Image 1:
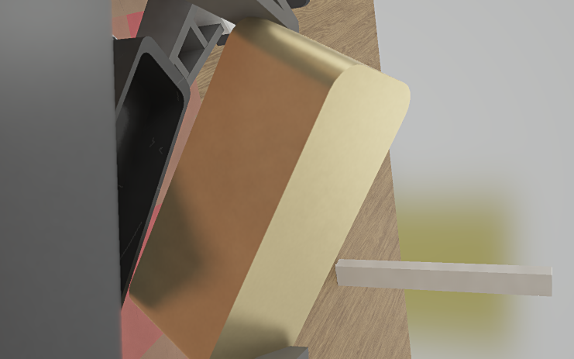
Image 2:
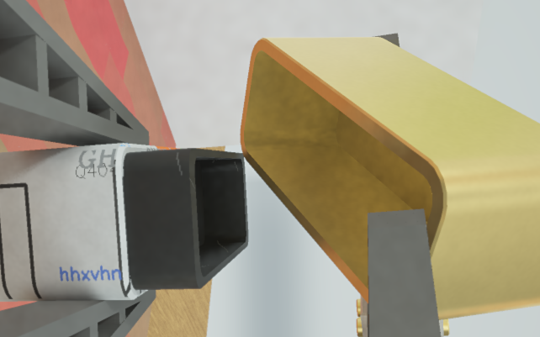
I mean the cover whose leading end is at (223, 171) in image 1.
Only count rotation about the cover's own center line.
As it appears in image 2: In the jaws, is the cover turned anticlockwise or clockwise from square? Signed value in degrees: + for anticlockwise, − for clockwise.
5
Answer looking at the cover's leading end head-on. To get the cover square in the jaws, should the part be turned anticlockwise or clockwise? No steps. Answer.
Clockwise
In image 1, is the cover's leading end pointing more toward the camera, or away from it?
Away
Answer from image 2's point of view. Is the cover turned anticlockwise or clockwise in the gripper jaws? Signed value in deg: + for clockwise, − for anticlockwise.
-5
